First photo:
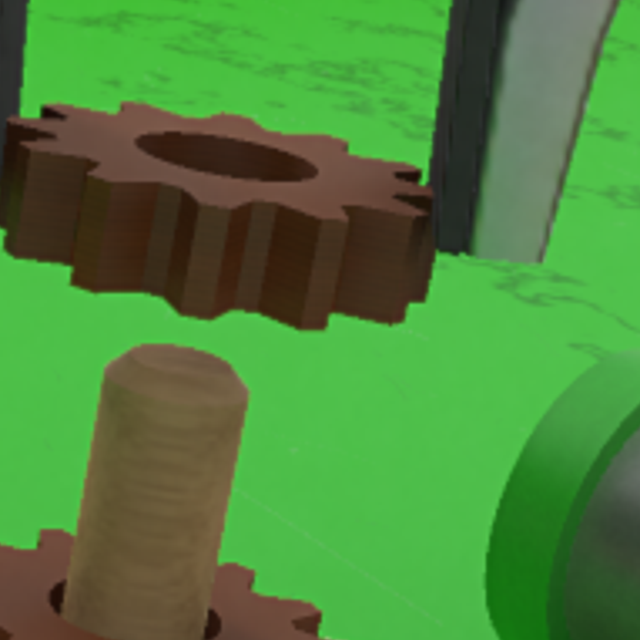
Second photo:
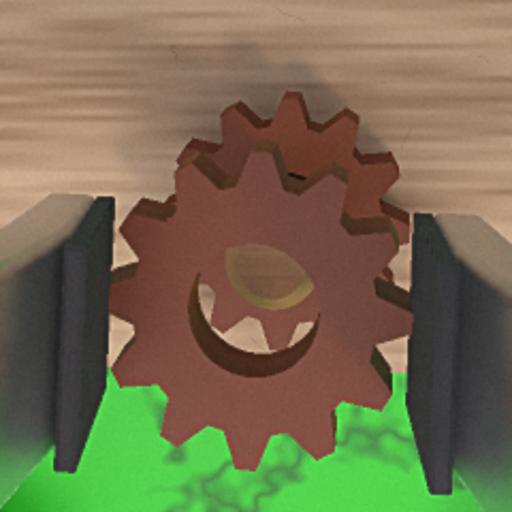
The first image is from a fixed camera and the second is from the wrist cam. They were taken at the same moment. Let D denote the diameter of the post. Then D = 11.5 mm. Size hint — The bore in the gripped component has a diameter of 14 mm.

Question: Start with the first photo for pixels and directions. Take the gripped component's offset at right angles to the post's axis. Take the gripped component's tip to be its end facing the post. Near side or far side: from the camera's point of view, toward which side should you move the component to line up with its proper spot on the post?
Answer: Near side
